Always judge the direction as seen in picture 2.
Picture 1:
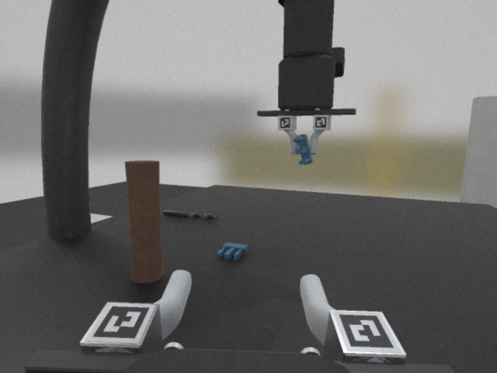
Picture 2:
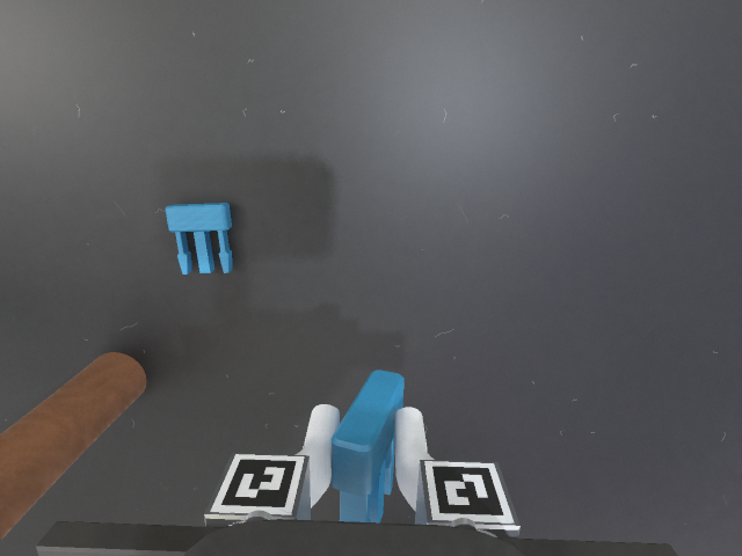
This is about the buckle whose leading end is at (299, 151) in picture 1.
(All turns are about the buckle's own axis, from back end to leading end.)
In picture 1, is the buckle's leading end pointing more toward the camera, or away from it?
toward

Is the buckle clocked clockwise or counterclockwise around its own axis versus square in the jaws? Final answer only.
clockwise
